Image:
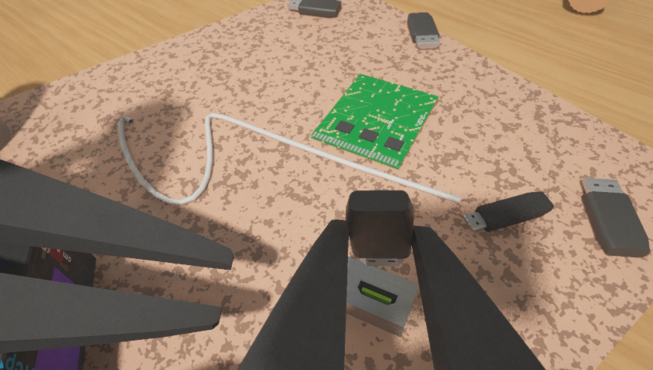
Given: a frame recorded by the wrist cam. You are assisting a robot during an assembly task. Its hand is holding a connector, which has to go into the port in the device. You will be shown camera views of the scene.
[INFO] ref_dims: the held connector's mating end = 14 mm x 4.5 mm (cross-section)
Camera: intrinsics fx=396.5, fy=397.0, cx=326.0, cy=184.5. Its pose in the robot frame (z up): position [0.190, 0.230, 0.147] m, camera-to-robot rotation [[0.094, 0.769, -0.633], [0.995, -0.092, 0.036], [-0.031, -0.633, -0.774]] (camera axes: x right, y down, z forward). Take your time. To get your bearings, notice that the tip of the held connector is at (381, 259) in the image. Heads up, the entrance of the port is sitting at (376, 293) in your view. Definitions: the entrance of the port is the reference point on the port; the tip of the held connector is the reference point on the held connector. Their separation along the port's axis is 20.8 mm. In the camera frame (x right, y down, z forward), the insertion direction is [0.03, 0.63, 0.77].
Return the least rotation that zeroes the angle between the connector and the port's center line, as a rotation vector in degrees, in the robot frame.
[-7, -5, 0]
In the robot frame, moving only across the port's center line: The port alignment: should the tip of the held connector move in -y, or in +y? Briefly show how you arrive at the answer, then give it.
Move right ≈ 0.0 mm, along [0.32, 0.95, 0.00]
Move away from the camera ≈ -2.5 mm, along [-0.95, 0.32, 0.00]
y: 0.0 × 0.95 + -2.5 × 0.32 = -0.8 mm
So: -y
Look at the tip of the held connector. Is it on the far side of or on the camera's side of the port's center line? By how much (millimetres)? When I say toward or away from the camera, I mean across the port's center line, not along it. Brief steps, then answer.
Leading end at (381, 259), port at (376, 293)
Gap along the axis ≈ 20.8 mm
Pushed straight in, it lands at (377, 287)
Its miss has a component of 6.3 px away from the camera
Scale that way ≈ 2.56 px/mm
Offset = 6.3 / 2.56 = 2.5 mm
So: Far side, 2.5 mm
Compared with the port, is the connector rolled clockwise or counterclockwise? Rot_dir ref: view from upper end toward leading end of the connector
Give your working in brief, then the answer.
Across its leading end, its midline runs from (360, 259) to (403, 260)
Matched to the port, that would run from (362, 252) to (402, 267)
So it's rolled about 20° counterclockwise
So: Counterclockwise
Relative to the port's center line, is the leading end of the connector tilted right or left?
Right
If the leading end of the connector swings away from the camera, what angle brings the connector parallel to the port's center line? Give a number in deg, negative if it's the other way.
-7
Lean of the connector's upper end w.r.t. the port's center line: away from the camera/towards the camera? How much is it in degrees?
Towards, 7°
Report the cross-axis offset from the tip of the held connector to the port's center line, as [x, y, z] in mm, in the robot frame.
[2.3, -0.7, 0.0]
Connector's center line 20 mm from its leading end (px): (380, 232)
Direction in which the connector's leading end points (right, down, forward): [0.14, 0.55, 0.82]
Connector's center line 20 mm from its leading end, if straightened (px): (387, 225)
